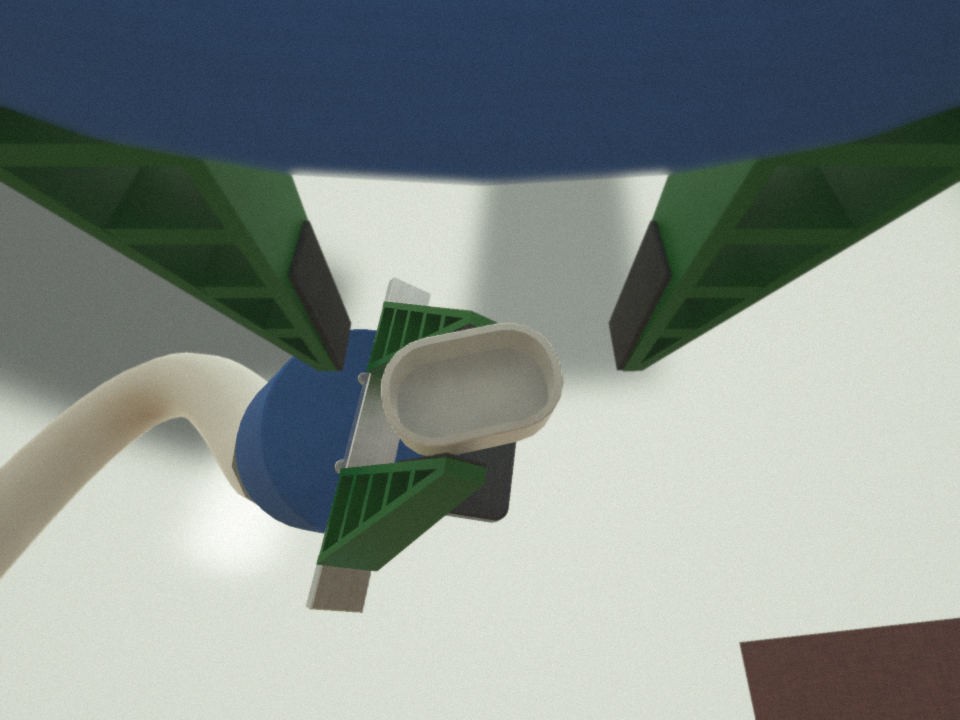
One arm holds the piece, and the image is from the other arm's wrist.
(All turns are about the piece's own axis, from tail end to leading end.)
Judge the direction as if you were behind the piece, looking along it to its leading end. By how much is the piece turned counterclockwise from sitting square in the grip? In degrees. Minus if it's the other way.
-21
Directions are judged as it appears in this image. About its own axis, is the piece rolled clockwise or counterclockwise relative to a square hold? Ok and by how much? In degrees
counterclockwise, 21°
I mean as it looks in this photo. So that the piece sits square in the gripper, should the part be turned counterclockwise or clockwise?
clockwise
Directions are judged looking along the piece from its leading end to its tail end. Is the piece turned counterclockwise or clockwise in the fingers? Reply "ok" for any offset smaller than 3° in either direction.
counterclockwise
